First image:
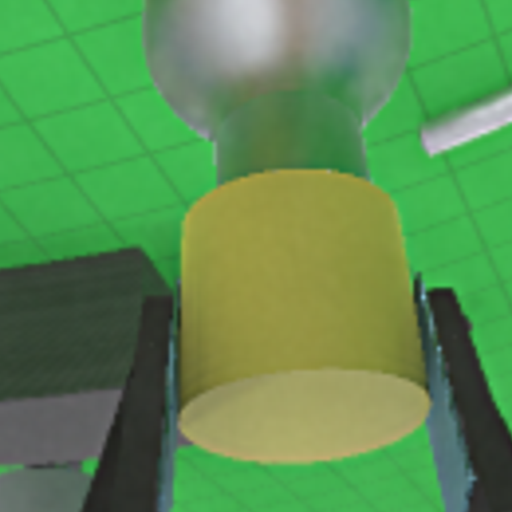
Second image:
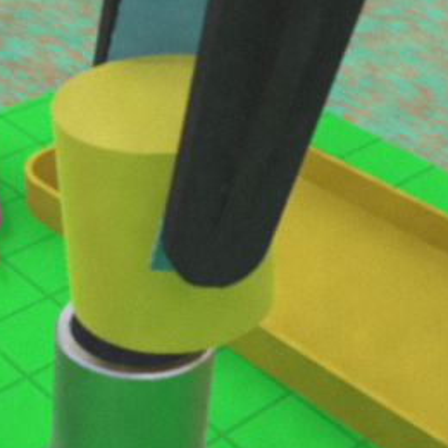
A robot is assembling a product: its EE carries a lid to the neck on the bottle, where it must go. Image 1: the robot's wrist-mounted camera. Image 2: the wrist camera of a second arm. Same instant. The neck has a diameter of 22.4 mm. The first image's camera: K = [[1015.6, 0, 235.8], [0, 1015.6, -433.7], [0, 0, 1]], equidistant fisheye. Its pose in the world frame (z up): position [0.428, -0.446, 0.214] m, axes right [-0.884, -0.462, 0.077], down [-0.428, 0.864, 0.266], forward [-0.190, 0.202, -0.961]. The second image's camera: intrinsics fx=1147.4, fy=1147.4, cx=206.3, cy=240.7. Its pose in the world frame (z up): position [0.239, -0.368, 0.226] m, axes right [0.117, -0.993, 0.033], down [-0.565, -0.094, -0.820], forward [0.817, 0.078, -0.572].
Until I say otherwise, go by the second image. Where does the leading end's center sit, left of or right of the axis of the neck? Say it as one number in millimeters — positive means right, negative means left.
4.7
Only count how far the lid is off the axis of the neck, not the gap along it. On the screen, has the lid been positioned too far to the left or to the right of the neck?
It has been positioned too far to the right.
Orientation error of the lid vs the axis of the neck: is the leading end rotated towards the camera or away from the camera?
Away
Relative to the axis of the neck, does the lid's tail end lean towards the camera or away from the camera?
Towards
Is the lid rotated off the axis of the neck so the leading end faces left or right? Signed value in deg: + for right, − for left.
6
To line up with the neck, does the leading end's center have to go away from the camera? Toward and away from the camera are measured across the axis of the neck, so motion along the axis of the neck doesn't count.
No
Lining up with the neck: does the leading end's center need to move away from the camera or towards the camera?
Towards
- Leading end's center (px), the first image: (290, 230)
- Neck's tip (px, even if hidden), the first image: (298, 235)
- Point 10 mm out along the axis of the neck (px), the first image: (304, 288)
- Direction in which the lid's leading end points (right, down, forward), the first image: [-0.02, -0.30, 0.95]
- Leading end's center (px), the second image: (173, 291)
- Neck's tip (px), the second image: (136, 326)
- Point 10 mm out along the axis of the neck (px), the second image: (140, 264)
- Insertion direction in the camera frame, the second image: [-0.09, 0.86, 0.51]
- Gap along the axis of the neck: 3.9 mm
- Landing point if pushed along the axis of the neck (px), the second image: (171, 314)
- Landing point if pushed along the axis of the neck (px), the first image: (288, 209)
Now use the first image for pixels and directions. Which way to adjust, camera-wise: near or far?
Far.
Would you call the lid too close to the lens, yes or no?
Yes
